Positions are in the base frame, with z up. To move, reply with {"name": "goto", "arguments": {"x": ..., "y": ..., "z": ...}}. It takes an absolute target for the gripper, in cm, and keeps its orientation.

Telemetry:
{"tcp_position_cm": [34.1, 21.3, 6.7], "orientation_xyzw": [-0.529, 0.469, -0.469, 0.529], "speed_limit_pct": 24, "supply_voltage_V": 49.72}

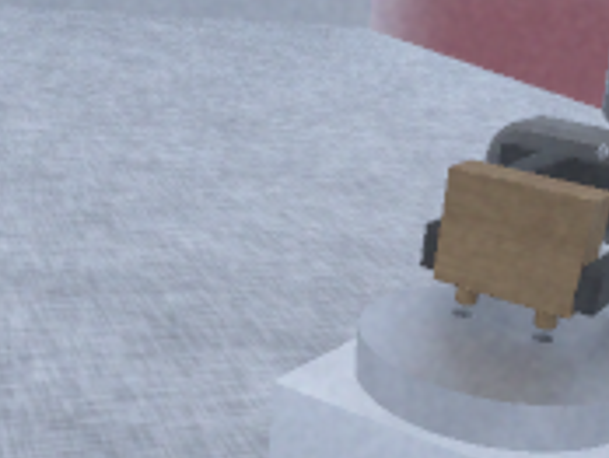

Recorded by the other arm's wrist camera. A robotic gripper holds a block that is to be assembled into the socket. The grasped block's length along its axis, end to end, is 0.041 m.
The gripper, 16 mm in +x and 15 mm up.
{"name": "goto", "arguments": {"x": 35.7, "y": 21.3, "z": 8.2}}
